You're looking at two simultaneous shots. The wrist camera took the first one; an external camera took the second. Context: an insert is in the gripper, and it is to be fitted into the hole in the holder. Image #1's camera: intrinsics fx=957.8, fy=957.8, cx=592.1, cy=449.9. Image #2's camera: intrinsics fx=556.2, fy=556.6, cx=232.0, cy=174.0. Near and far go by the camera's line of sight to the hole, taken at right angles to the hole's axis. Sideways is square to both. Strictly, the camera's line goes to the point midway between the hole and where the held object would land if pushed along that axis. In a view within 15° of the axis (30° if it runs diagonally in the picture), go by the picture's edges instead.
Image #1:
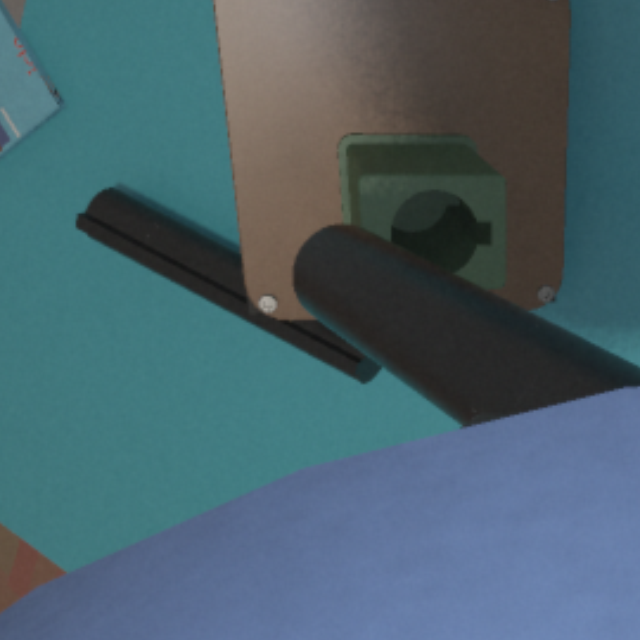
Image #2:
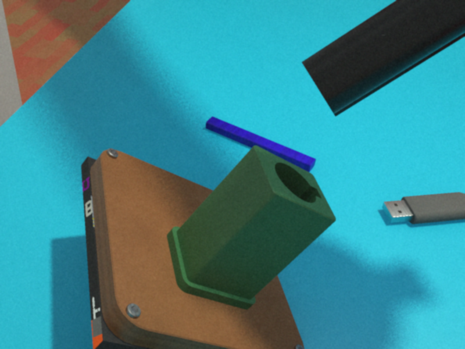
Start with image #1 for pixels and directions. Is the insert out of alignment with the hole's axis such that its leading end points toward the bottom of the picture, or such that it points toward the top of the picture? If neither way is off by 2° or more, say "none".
none
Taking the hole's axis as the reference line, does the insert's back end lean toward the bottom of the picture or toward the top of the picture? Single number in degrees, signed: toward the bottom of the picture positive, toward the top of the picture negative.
1
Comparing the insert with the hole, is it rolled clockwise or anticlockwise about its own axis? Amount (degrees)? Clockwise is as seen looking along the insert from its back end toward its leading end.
Anticlockwise, 2°
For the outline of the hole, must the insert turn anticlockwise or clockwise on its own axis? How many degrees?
Clockwise, 2°
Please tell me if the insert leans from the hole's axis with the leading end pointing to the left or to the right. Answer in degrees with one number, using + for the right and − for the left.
-19
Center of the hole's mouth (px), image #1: (435, 234)
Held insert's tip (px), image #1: (342, 274)
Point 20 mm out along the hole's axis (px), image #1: (448, 255)
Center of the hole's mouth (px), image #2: (295, 182)
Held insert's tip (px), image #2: (317, 88)
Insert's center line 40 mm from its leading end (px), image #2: (433, 14)
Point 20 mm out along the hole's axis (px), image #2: (333, 143)
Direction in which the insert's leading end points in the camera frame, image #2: [-0.83, 0.52, 0.21]
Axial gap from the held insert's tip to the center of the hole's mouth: 33.2 mm
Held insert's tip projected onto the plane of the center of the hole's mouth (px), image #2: (251, 160)
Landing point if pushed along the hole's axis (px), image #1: (335, 235)
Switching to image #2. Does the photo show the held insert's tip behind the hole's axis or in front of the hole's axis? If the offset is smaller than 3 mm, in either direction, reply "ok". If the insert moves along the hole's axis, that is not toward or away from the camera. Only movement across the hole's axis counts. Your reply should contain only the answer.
In front
